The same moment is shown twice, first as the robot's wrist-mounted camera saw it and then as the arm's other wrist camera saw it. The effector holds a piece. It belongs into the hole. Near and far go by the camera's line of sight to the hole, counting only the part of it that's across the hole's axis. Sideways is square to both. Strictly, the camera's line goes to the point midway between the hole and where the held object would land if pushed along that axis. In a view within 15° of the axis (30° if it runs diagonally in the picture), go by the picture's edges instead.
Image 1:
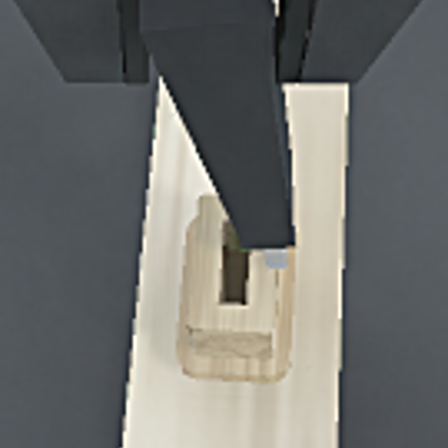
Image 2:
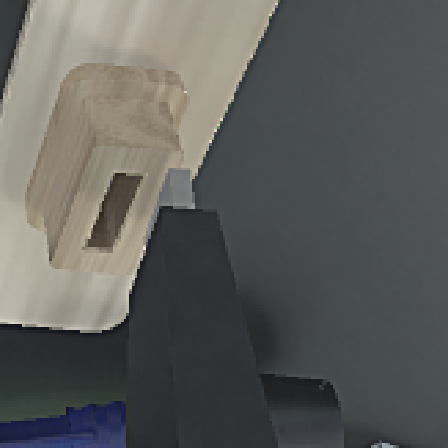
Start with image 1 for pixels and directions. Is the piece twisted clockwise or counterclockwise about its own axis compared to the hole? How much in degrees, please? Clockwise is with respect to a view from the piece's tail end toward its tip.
5° counterclockwise

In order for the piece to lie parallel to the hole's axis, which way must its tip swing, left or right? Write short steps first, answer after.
Tip at (276, 233)
30 mm back along its center line: (244, 104)
If it were straight, that would be at (278, 103)
The difference has a component of 34.9 px left
At about 10.79 px/mm, that's 34.9 / 10.79 = 3.2 mm
Its tail end leans asin(3.2 / 30) = 6° that way, so its tip points right
=> left

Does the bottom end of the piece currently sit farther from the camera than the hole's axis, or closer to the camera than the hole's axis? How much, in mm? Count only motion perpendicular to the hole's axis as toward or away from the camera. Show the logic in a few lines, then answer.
Image 1: tip at (276, 233), hole at (235, 261)
Image 2: tip at (166, 203), hole at (113, 214)
Let g be the gap along the axis, d the offset away from image 1's camera, and s the offset to the right in image 1
s ≈ 4.8 mm
In image 1 it looks 3.0 mm out along the axis: 0.38 g + 0.92 d - 0.04 s = 3.0
In image 2 it looks 0.5 mm out along the axis: 0.62 g - 0.71 d + 0.32 s = 0.5
Solving: g = 1.6 mm, d = 2.8 mm
=> 2.8 mm farther

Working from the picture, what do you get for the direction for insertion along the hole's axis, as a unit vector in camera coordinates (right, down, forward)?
[0.05, 0.40, 0.92]

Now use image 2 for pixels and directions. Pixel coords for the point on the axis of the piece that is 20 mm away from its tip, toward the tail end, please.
(177, 324)

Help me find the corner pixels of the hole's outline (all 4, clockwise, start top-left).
(115, 174), (144, 177), (112, 251), (85, 248)

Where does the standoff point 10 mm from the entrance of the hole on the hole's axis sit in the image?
(126, 271)

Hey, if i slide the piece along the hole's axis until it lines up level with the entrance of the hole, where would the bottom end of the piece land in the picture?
(164, 194)

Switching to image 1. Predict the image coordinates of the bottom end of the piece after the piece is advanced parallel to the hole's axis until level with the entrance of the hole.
(276, 238)

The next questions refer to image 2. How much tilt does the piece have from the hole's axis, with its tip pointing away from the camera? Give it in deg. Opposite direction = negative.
+3
